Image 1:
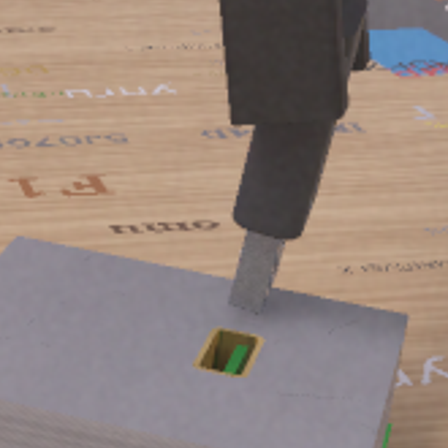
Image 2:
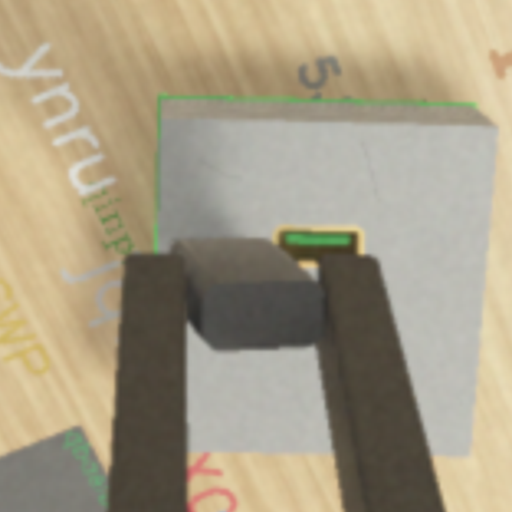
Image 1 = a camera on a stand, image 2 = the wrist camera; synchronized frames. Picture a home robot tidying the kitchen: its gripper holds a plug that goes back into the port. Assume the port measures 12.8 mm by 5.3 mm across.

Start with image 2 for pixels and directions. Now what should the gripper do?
Swing the plug's back end 10° left and 4° away from the camera, pivoting on its tip. Shift the plug 16.8 mm right and 4.0 mm away from the camera. Then push it straight in.
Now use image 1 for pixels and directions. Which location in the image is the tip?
(252, 288)
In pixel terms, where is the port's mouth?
(229, 352)
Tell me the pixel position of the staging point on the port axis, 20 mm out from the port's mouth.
(253, 197)
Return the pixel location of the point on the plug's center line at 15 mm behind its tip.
(279, 188)
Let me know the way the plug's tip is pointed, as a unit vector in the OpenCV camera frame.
[-0.17, 0.84, 0.51]
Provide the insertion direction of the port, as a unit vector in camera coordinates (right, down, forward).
[-0.11, 0.93, 0.36]
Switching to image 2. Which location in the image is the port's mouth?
(318, 246)
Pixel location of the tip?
(207, 251)
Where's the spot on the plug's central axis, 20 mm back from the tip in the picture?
(233, 280)
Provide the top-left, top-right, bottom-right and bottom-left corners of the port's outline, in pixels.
(277, 229), (360, 231), (358, 264), (276, 262)
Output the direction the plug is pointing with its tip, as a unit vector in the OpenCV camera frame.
[-0.17, -0.13, 0.98]
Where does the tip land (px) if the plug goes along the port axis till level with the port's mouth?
(207, 247)
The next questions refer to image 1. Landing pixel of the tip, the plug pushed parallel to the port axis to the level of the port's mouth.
(250, 303)
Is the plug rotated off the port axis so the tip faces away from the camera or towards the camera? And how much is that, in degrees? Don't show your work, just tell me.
9° away
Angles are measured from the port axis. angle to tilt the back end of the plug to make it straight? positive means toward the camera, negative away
-9°
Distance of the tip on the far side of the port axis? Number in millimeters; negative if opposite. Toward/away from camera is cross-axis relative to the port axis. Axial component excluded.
17.2
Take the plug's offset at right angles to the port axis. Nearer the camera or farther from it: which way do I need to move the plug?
Nearer the camera.
